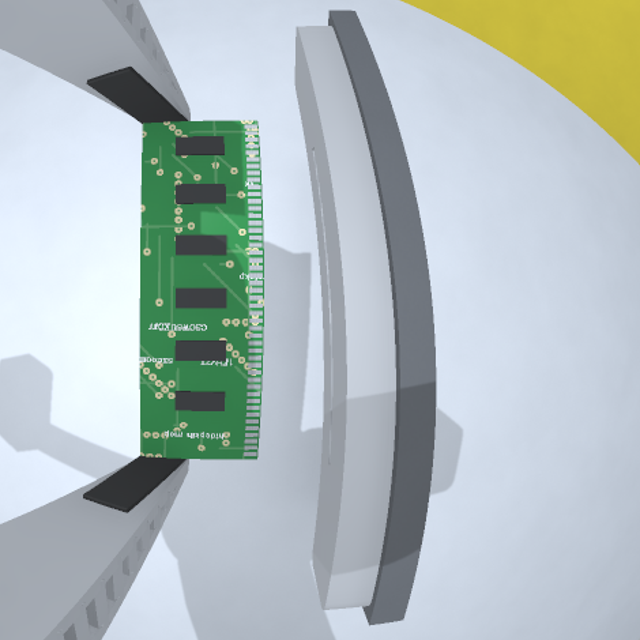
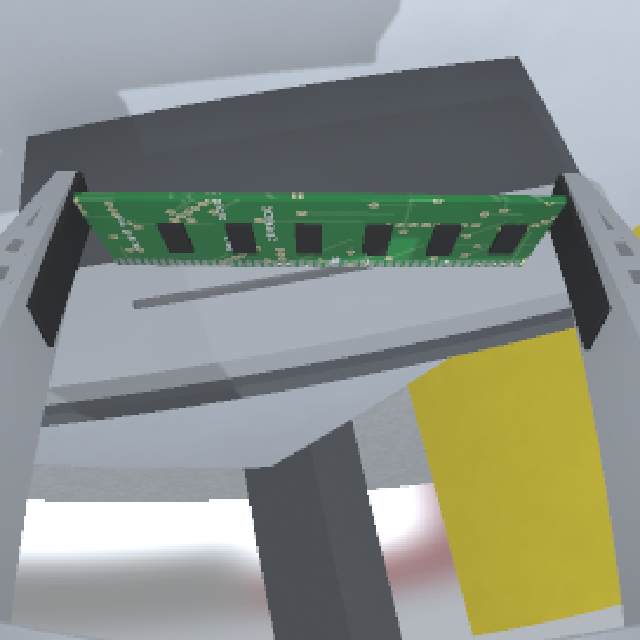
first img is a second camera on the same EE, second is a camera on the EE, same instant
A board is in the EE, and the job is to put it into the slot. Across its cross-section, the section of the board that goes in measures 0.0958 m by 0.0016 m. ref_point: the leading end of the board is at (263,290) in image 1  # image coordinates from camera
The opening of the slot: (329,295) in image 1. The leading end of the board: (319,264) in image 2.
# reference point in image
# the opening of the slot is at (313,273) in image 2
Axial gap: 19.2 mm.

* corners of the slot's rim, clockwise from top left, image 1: (313,149), (330,461), (328,459), (313,153)
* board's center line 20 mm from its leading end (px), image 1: (189,290)
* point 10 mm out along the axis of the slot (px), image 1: (295,296)
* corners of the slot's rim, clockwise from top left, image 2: (137,299), (482,237), (486,246), (138,309)
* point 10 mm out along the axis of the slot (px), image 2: (312,254)
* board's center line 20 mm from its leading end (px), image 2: (319,227)
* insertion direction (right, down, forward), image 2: [0.02, 0.56, 0.83]
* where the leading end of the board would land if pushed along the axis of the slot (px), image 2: (321,301)
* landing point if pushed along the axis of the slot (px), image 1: (334,287)

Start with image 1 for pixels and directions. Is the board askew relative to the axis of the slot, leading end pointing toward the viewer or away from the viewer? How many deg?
away, 7°

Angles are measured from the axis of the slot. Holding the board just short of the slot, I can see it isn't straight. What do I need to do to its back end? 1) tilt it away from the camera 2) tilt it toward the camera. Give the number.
1

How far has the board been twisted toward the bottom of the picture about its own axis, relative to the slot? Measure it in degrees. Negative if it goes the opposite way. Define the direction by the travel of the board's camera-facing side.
11

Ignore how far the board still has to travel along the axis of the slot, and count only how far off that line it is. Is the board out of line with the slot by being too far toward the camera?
Yes

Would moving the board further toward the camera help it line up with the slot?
No

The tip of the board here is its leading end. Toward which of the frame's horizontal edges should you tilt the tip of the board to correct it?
Toward the top edge

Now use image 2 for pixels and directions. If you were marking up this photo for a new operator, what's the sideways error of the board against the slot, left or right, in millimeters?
Right, 1.5 mm

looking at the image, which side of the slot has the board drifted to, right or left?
right
